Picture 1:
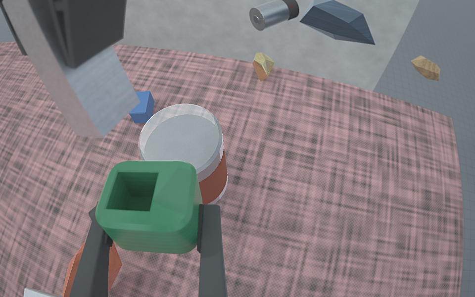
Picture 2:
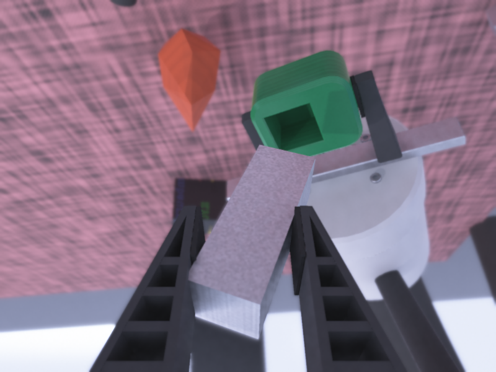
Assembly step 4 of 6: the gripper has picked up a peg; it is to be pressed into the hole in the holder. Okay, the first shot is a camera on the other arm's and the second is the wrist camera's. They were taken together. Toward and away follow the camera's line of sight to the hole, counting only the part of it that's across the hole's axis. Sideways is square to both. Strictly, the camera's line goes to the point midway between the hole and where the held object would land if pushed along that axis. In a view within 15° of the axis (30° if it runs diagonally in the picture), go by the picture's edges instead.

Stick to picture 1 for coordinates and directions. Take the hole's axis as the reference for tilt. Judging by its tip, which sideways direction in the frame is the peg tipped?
Right
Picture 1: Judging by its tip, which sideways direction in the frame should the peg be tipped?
Left
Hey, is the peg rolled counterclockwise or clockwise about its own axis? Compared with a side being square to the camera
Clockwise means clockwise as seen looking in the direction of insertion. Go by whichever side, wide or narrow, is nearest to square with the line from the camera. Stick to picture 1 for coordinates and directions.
Counterclockwise
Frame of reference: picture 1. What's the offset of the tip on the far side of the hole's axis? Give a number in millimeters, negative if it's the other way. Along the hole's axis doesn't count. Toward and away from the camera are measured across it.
+5.4
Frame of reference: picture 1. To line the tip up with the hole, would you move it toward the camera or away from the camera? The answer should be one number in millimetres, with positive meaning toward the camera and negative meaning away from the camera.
+5.4
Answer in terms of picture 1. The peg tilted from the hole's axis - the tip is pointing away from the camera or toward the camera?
Toward
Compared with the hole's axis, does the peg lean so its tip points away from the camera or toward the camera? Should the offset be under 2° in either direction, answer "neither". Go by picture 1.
Toward
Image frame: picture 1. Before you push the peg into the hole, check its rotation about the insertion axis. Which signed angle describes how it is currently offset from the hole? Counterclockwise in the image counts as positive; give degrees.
-24°
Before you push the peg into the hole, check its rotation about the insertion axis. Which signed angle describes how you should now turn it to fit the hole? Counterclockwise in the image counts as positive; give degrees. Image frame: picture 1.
+24°
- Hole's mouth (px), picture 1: [132, 189]
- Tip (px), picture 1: [106, 118]
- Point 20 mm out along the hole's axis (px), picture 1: [113, 150]
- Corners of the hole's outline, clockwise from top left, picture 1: [117, 171], [158, 171], [149, 210], [105, 208]
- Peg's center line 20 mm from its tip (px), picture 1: [74, 61]
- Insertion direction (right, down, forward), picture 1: [0.01, 0.70, 0.72]
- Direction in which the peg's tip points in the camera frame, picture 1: [0.27, 0.74, 0.61]
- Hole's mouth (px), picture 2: [294, 129]
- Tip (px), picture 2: [285, 172]
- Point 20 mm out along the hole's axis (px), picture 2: [295, 166]
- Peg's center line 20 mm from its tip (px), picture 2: [263, 220]
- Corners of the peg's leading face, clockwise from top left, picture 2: [259, 144], [315, 157], [308, 198], [258, 185]
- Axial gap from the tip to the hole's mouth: 28.0 mm
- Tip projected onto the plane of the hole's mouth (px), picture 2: [285, 118]
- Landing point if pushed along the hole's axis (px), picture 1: [132, 177]
